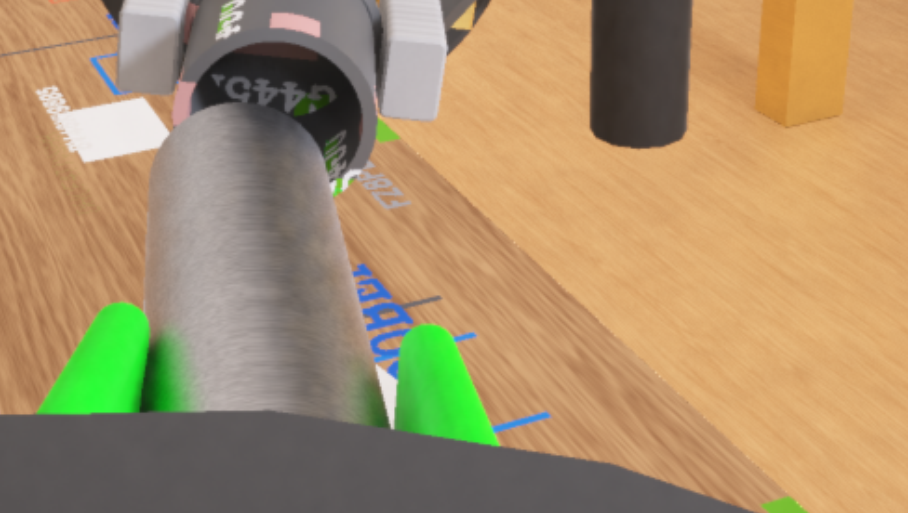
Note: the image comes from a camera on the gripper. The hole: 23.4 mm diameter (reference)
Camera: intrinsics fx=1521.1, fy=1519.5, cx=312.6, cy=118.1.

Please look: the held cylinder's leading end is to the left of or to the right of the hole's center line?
left

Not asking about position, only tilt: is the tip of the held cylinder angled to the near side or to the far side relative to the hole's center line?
far side

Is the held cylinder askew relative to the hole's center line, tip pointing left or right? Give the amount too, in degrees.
left, 5°

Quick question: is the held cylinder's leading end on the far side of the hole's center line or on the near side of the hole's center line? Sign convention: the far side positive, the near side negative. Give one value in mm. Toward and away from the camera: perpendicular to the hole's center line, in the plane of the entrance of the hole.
4.5

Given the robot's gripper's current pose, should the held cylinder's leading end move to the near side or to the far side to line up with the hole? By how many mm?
near side, 4.5 mm
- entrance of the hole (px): (274, 123)
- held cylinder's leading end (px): (238, 186)
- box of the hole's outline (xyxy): [187, 41, 362, 200]
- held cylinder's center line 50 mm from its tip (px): (258, 384)
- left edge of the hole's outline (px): (187, 113)
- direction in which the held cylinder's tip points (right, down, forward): [-0.09, -0.34, 0.94]
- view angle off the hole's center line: 25°

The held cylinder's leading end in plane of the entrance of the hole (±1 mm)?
no
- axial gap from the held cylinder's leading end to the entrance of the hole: 10.4 mm
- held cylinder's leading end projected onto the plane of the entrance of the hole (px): (243, 150)
